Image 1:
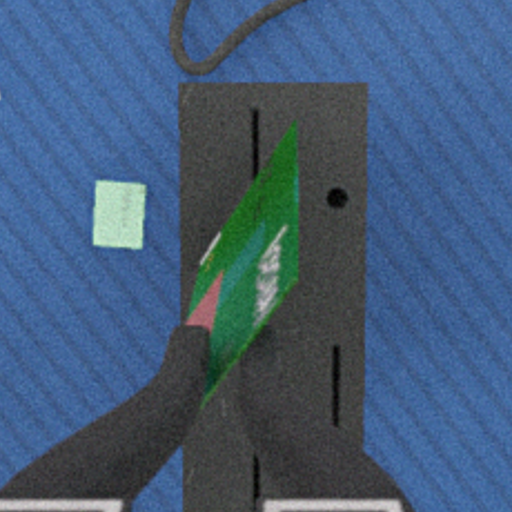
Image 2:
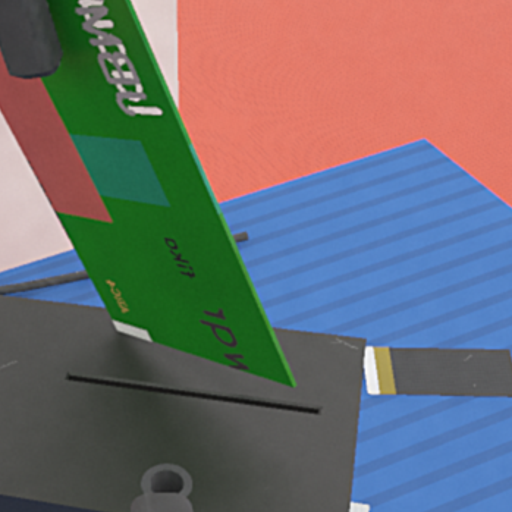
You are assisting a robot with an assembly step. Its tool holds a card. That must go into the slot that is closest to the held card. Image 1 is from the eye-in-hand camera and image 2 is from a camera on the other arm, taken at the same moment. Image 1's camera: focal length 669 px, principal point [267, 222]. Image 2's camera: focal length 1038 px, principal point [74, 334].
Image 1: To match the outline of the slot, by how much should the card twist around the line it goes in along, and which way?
Anticlockwise, 32°.

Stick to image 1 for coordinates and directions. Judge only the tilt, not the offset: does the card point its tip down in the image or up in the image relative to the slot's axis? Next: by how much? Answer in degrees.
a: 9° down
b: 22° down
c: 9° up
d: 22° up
d

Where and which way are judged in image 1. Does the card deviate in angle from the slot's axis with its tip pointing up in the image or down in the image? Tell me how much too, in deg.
up, 22°

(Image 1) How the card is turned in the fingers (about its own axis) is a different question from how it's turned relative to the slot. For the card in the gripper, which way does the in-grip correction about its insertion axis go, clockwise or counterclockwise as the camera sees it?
counterclockwise

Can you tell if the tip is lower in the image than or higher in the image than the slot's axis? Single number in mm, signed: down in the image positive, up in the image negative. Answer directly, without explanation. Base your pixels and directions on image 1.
-2

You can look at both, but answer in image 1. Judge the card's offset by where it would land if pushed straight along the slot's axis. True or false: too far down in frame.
False

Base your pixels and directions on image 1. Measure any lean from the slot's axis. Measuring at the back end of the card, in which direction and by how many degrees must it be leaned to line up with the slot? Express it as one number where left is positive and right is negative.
-2°

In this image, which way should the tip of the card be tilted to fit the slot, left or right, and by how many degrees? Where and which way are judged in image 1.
Left, 2 degrees
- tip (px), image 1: [246, 194]
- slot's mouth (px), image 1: [255, 198]
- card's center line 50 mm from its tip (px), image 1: [232, 282]
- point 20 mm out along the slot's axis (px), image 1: [254, 201]
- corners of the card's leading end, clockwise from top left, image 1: [291, 123], [294, 125], [206, 258], [203, 257]
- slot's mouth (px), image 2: [190, 392]
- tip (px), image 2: [199, 355]
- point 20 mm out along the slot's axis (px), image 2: [189, 324]
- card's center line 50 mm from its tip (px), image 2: [102, 159]
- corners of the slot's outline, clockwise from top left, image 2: [72, 373], [315, 406], [315, 412], [70, 378]
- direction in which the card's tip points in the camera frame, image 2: [0.42, 0.74, 0.52]
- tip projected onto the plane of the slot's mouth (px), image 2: [199, 385]
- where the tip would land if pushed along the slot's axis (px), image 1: [247, 193]
